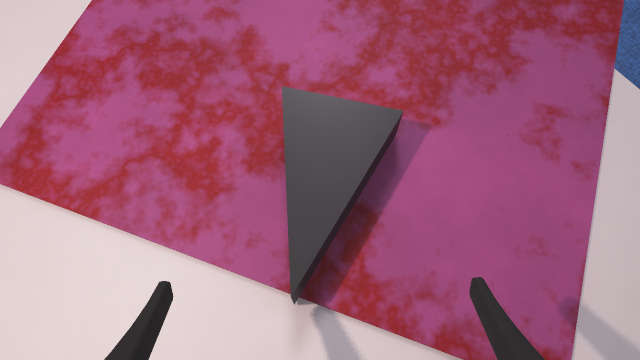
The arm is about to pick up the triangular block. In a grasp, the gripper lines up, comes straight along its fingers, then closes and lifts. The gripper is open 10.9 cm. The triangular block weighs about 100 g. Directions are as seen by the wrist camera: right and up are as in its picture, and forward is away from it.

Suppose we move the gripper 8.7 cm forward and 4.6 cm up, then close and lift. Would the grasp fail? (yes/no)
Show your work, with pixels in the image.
Open fingertips: [223, 168] and [418, 166]
Their height above the table: 1.7 cm
Way in: clear.
The fingers overlap it by 2.5 cm from their tips.
Width at the pads: 4.8 cm
Once gripped, the pads press on it about 15° from head-on.
Weight: about 100 g
Center of mass: [326, 167]
The pads can hold that.
Answer: no

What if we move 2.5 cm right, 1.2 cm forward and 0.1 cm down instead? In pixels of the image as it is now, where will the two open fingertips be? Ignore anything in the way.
[246, 285] and [524, 281]

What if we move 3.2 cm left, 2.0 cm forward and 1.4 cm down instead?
[110, 311] and [376, 308]

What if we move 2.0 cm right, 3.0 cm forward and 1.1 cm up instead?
[240, 247] and [493, 244]

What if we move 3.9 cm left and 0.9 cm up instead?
[64, 266] and [362, 262]

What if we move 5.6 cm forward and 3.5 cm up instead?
[209, 190] and [432, 187]

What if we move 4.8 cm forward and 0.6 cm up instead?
[205, 252] and [436, 249]
